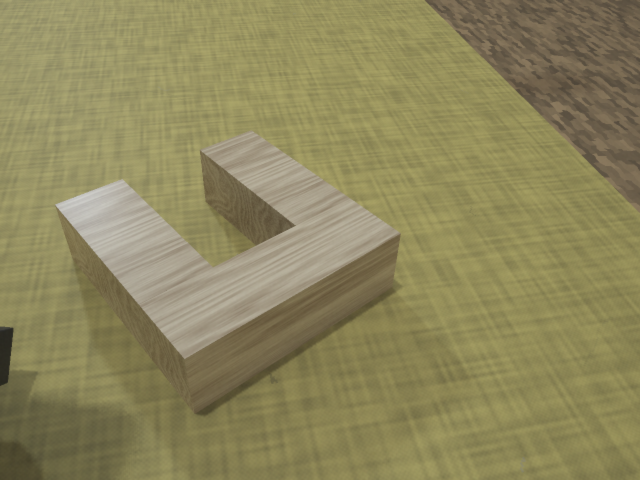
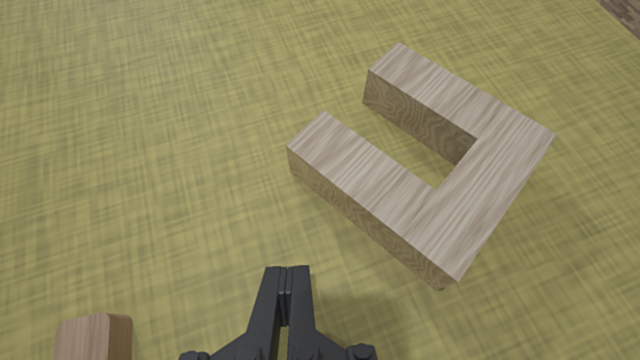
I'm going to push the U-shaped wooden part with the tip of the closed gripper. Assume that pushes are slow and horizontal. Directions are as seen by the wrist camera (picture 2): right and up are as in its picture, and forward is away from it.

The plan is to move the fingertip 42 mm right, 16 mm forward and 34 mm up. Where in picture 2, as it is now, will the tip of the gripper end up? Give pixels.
(388, 194)

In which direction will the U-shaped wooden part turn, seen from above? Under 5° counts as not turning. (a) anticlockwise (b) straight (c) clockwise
b
